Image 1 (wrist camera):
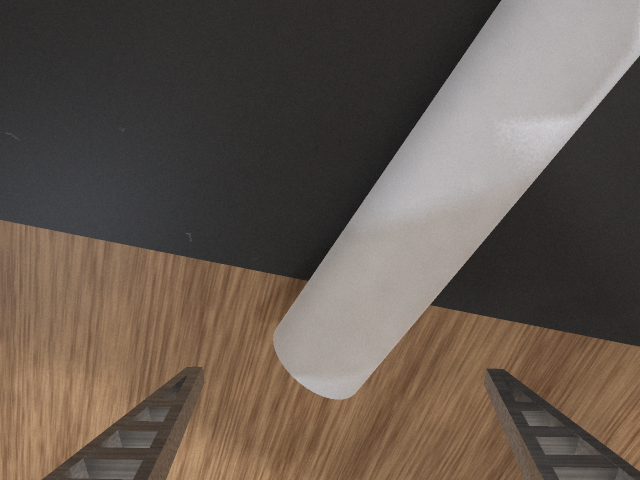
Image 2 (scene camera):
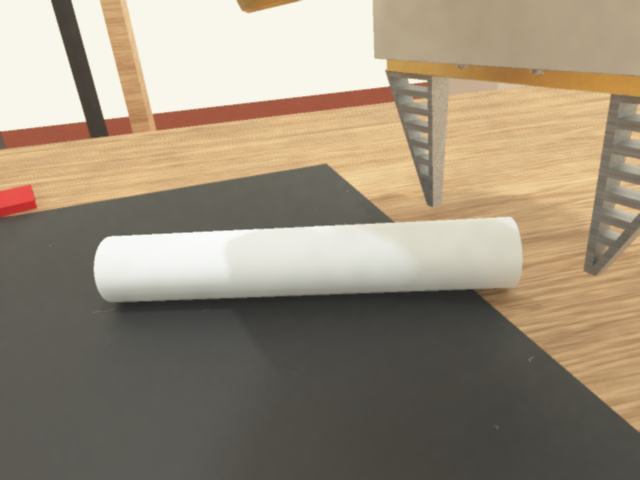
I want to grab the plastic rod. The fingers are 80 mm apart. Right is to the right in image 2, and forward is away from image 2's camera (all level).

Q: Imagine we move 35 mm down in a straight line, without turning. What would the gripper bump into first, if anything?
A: The table
